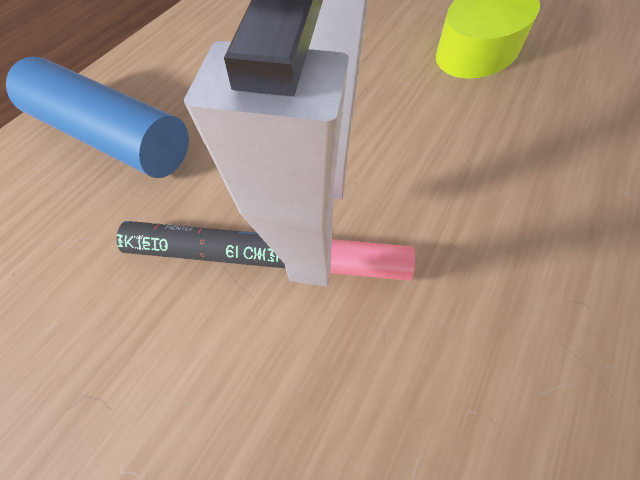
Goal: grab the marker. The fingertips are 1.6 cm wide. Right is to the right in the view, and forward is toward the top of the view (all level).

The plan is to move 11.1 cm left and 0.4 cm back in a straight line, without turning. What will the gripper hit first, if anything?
Nothing
